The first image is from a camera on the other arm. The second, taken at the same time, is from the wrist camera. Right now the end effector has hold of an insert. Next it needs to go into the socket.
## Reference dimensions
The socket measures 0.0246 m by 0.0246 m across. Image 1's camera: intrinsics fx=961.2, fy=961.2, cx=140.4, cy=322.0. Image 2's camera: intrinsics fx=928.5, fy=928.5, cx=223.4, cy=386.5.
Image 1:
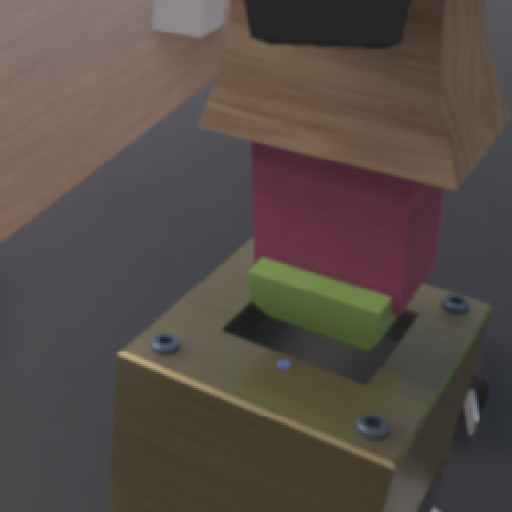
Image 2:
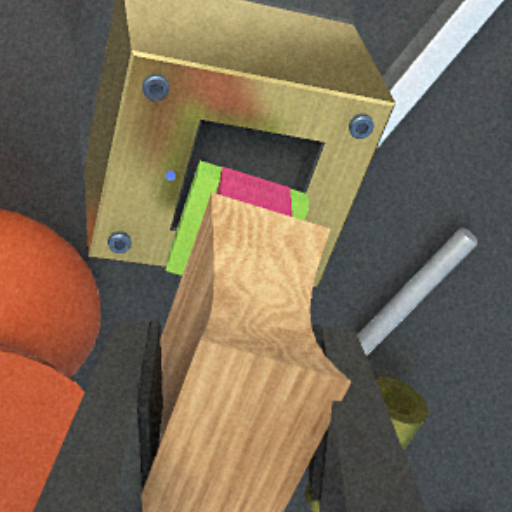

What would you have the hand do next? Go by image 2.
Tilt the insert's rear end 7° right and 9° away from the camera, pivoting on its leading end. Turn it 3° counterclockwise, as seen from its rear end. Move the insert 3.3 mm right and 1.7 mm towards the camera. Then guide it straight in.
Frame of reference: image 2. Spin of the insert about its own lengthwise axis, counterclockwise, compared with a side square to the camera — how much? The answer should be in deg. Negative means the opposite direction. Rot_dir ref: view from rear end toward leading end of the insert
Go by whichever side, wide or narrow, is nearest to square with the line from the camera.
-17
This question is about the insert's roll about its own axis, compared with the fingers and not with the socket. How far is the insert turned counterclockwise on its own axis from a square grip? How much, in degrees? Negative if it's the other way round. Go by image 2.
-17
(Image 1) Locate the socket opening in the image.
(322, 321)
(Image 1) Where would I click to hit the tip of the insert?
(341, 301)
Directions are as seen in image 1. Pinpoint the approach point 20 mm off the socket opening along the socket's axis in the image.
(343, 216)
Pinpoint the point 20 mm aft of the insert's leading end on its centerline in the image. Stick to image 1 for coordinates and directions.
(346, 198)
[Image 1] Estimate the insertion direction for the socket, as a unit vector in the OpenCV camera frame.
[-0.06, 0.83, 0.55]
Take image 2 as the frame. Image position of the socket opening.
(245, 187)
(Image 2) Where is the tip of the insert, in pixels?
(236, 216)
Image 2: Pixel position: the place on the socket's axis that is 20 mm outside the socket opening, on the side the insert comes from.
(261, 246)
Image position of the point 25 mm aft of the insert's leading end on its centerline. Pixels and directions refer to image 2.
(234, 282)
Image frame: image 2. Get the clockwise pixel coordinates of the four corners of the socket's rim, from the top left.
(202, 122), (322, 144), (284, 244), (172, 228)
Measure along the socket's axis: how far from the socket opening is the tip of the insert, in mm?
6.2 mm
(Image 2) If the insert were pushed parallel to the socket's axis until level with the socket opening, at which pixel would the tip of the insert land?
(231, 198)
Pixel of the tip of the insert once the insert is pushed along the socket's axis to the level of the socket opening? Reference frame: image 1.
(335, 333)
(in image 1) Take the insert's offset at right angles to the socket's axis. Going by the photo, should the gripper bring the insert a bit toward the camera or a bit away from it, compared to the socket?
A bit away from the camera, 2.8 mm.
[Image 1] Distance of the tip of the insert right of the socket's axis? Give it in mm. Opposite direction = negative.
+2.4
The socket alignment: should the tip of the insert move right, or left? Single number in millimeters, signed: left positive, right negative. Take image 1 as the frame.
+2.4
